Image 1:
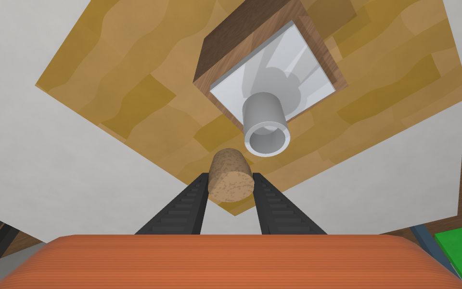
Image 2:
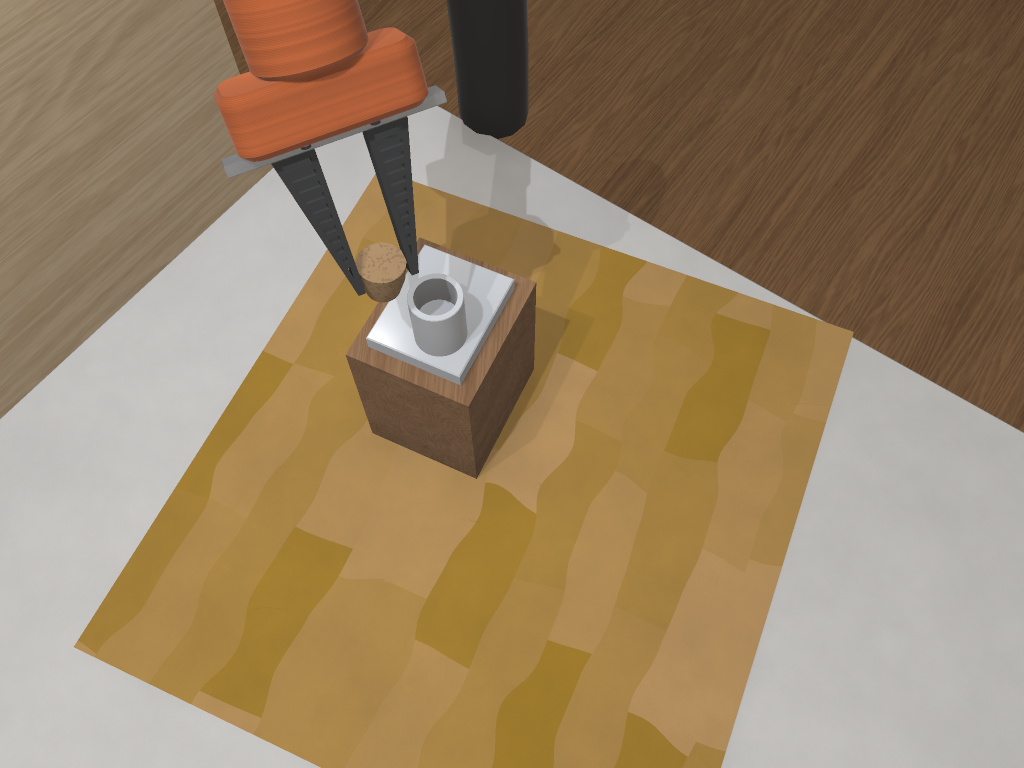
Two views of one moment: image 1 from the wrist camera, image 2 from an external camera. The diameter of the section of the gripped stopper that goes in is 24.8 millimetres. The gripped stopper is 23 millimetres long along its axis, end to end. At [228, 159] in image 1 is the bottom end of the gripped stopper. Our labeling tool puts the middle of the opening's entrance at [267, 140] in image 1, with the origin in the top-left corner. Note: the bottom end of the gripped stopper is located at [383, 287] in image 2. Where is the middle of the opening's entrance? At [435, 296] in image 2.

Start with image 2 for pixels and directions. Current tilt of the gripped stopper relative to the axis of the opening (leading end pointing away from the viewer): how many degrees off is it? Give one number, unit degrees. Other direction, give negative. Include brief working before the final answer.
If it were straight, the gripped stopper would be seen about 34° from end-on
It's seen about 36° from end-on
Its back end leans 36 - 34 = 2° away from the viewer, so its leading end points toward the viewer
Final answer: -2
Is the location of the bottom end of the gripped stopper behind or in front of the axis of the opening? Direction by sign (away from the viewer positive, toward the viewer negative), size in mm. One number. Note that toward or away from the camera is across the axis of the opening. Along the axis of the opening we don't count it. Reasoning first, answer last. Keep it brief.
Image 2: leading end at [383, 287], opening at [435, 296]
Image 1: leading end at [228, 159], opening at [267, 140]
Let g be the gap along the axis, d the offset away from image 2's camera, and s the offset to the right in image 2
s ≈ -27.3 mm
In image 2 it looks 8.7 mm out along the axis: 0.55 g + 0.84 d + 0.04 s = 8.7
In image 1 it looks 7.4 mm out along the axis: 0.64 g - 0.69 d + 0.34 s = 7.4
Solving: g = 22.6 mm, d = -3.2 mm
Final answer: -3.2
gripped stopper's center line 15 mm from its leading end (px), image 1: [230, 177]
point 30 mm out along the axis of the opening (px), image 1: [272, 171]
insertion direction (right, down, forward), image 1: [0.00, -0.65, 0.76]
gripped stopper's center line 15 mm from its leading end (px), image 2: [381, 271]
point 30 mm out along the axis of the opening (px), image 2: [430, 266]
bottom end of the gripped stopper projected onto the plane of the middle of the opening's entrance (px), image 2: [388, 310]
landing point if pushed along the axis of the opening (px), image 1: [228, 137]
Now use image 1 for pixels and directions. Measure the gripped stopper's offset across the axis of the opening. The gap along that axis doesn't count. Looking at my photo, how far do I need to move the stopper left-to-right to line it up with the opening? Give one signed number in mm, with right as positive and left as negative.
+26.8 mm
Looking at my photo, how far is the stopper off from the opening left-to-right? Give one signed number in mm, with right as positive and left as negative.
-26.8 mm
